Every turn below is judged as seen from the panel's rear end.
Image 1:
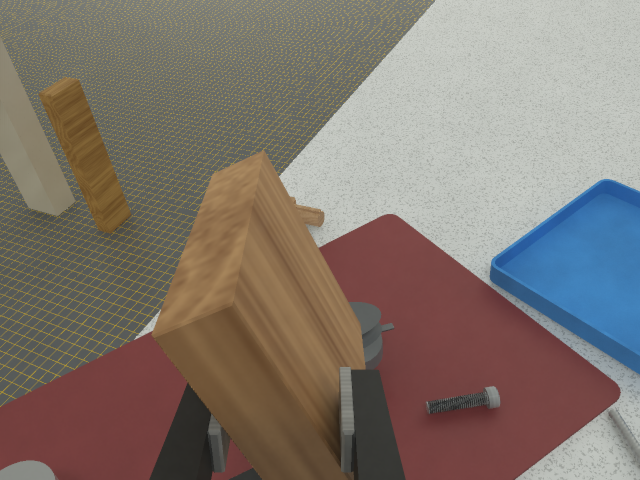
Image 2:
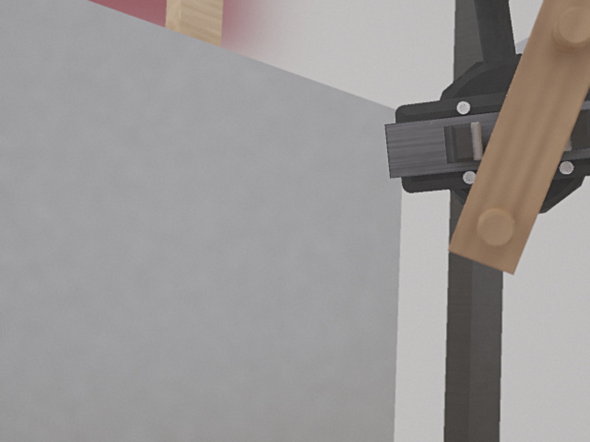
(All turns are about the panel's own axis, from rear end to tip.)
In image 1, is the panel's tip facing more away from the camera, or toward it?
Away
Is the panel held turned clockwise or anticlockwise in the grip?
Anticlockwise
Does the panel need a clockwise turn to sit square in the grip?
Yes
